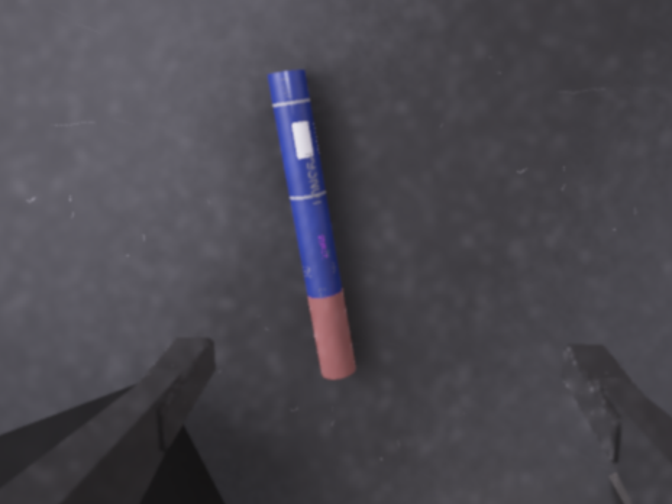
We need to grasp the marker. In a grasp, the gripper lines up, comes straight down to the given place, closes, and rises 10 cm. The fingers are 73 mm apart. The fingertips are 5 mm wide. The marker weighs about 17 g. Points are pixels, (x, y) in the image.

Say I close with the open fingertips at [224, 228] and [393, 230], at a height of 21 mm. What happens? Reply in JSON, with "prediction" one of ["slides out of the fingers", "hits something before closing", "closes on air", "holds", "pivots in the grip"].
{"prediction": "closes on air"}
